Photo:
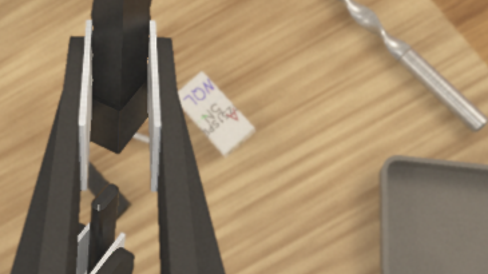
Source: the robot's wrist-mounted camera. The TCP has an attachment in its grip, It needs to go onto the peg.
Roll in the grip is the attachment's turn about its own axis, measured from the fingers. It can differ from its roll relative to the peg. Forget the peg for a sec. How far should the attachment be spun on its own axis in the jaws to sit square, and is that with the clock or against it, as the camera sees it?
30 degrees against the clock
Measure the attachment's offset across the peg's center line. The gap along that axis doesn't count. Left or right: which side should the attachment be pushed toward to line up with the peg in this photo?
left
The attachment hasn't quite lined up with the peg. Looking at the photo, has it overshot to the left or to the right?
It has overshot to the right.
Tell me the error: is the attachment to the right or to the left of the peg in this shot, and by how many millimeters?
To the right, 1.8 millimeters
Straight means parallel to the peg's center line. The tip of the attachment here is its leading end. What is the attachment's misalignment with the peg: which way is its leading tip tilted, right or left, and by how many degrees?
Right, 2 degrees
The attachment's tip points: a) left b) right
b
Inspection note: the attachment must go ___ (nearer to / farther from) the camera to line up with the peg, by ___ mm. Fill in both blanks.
Farther from, 4.3 mm
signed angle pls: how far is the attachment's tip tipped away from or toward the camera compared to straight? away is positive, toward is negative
+4°
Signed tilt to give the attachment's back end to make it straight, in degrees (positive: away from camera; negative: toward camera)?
+4°
